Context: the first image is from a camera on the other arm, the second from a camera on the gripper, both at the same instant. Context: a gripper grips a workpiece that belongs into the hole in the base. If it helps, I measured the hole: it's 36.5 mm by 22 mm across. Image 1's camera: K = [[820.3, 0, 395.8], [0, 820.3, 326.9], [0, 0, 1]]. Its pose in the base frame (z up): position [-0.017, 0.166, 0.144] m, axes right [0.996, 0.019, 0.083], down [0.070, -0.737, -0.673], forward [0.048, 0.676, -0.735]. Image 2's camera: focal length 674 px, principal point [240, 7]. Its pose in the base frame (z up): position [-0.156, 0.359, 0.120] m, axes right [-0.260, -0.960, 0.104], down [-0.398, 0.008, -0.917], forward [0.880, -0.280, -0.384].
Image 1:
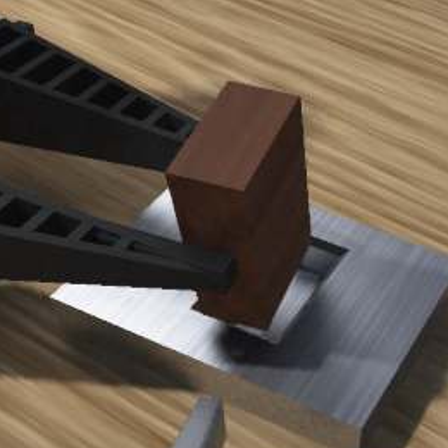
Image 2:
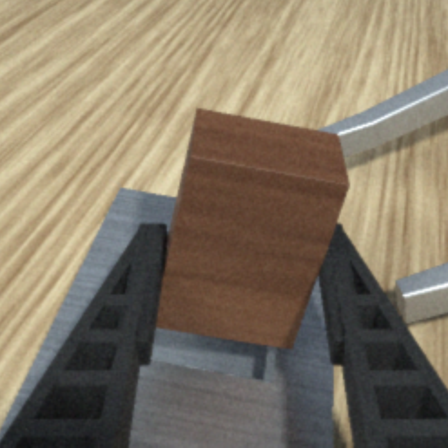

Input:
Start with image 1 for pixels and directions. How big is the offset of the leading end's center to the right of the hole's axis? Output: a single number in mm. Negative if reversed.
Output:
-3.8
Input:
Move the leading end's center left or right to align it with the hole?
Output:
right
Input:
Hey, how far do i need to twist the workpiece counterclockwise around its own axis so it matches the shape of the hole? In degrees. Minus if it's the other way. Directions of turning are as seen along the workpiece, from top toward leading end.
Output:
-8.0
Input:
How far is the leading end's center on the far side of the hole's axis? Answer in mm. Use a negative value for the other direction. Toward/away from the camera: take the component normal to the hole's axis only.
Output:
-5.4
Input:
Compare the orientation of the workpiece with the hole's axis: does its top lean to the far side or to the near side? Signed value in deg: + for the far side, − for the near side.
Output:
-5.2
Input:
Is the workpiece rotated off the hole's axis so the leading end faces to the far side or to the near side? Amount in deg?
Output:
5.2 degrees to the far side
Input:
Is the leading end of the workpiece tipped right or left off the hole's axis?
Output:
right
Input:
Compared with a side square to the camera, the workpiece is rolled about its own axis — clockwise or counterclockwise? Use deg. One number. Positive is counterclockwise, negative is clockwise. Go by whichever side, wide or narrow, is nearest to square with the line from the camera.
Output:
-29.3
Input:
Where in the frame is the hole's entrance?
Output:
[273, 278]
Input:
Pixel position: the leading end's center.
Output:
[258, 276]
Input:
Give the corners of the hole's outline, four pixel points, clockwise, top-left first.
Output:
[272, 226], [340, 251], [274, 336], [200, 306]
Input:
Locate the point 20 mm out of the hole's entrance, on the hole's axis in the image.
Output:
[271, 221]
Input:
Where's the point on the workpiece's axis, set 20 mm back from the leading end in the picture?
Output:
[250, 222]
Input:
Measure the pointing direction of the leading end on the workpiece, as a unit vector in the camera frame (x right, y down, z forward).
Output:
[-0.03, 0.60, 0.80]
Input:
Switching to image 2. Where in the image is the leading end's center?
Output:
[223, 307]
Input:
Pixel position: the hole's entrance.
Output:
[194, 319]
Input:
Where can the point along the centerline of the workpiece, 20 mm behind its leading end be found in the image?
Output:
[241, 243]
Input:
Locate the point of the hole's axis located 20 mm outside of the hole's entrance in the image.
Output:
[201, 255]
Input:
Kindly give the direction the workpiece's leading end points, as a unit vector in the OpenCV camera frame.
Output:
[-0.21, 0.89, 0.40]
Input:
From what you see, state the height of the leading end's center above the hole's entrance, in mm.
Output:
6.0
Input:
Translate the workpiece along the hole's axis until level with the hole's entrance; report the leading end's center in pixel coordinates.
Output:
[221, 325]
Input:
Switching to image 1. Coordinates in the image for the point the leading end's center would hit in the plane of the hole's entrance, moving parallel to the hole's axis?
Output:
[259, 292]
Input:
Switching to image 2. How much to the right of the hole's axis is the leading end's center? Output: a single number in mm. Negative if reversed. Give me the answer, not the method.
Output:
6.5
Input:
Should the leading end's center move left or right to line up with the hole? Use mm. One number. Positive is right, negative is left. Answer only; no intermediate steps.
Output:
-6.5
